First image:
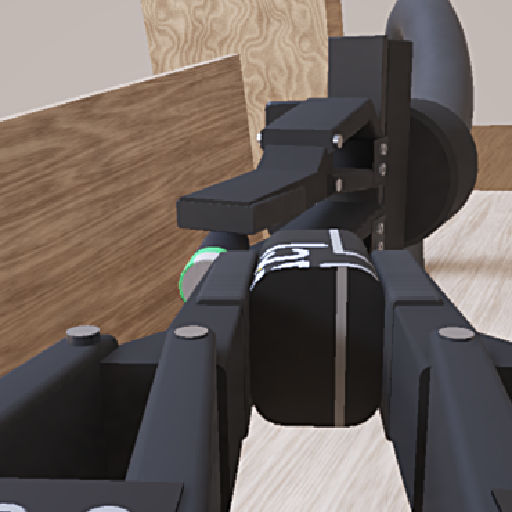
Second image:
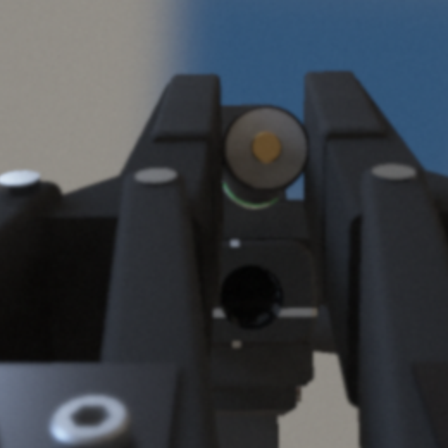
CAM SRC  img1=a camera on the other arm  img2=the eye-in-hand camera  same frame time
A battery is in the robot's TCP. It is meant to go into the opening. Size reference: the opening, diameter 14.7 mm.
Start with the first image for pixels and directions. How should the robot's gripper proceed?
Shift the battery 26 mm right and 6 mm toward the camera. Then push it straight in.
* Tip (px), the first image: (207, 286)
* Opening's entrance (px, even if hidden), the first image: (316, 296)
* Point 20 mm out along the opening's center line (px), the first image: (315, 275)
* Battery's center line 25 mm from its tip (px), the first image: (218, 263)
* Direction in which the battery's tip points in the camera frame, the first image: [-0.08, 0.28, -0.96]
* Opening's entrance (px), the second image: (251, 297)
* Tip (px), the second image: (254, 175)
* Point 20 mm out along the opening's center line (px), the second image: (254, 302)
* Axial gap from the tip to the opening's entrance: 11 mm
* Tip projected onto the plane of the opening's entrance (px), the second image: (252, 179)
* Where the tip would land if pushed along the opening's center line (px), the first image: (201, 299)
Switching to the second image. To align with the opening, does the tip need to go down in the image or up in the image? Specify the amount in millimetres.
27 mm down
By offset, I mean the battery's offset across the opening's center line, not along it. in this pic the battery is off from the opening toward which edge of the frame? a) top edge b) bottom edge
a
